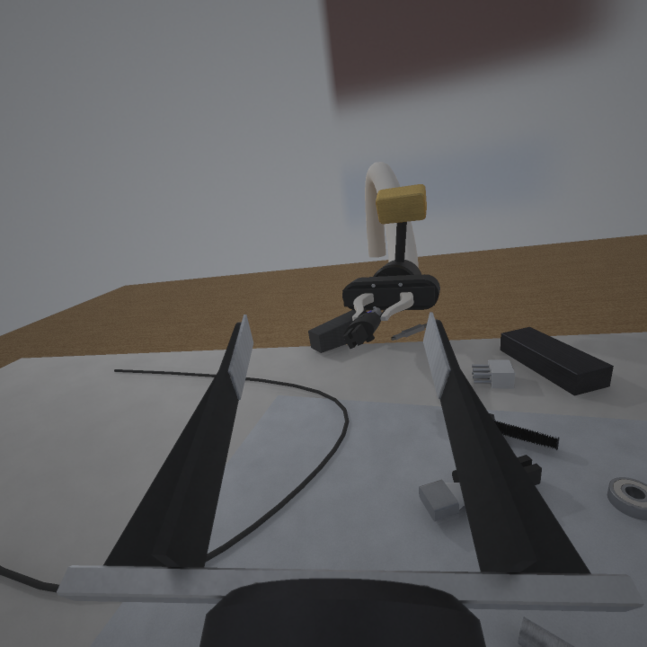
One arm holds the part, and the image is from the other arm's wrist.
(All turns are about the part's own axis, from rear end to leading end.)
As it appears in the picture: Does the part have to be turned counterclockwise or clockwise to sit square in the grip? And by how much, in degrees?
Clockwise, 24 degrees

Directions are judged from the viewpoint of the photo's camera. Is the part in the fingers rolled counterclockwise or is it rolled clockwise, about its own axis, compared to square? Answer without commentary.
Counterclockwise

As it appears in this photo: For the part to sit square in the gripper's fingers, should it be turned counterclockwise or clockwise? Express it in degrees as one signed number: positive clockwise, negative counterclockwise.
24

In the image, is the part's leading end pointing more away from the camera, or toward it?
Toward
